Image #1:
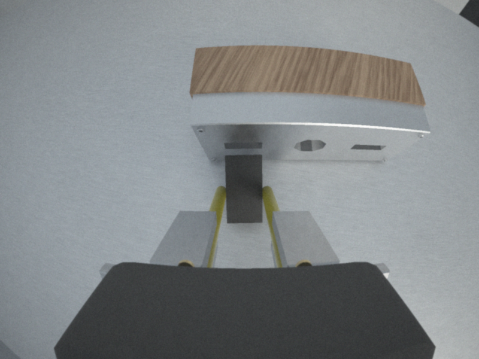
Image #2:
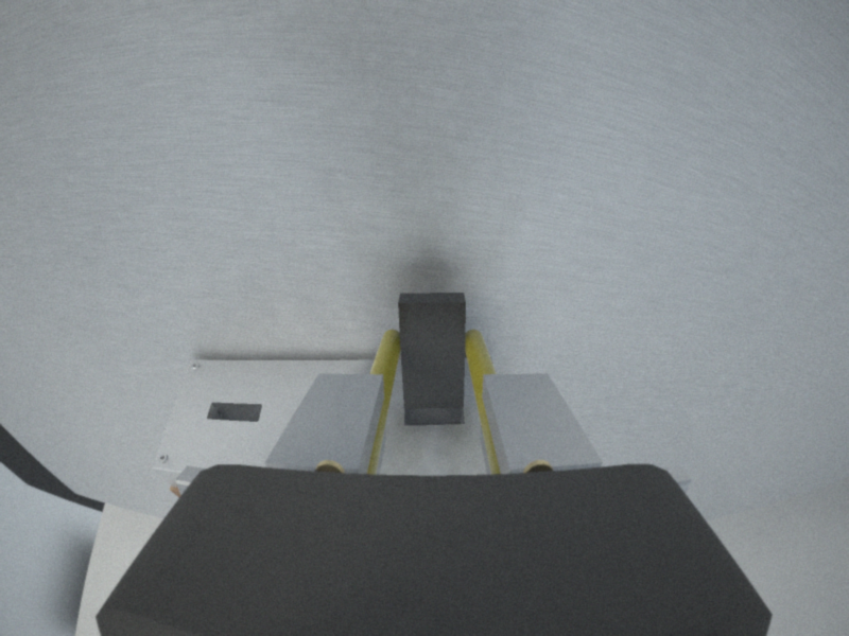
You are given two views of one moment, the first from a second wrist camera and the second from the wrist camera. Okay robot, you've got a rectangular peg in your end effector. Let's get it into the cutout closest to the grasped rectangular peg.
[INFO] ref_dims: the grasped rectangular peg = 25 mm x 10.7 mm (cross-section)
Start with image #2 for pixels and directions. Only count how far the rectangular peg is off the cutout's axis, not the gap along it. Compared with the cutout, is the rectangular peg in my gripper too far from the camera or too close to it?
It's too far from the camera.

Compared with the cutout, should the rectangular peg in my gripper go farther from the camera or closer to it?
It should go closer to the camera.

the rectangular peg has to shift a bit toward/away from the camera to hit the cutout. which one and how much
toward, 3.0 mm

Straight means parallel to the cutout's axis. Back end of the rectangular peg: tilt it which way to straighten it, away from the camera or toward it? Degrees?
Toward the camera, 21.4°

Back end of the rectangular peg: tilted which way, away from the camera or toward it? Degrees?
Away from the camera, 21.4°

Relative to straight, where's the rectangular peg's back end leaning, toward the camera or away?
It's leaning away from the camera.
